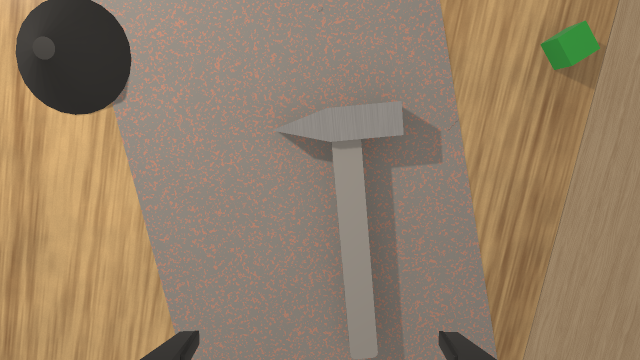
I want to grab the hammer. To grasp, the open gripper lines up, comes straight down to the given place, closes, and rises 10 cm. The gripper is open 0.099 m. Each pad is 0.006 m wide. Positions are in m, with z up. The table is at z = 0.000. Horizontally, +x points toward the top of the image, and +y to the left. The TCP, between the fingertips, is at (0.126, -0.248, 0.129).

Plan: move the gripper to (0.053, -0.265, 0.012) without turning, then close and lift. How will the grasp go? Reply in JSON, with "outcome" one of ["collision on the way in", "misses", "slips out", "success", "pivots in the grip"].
{"outcome": "pivots in the grip"}
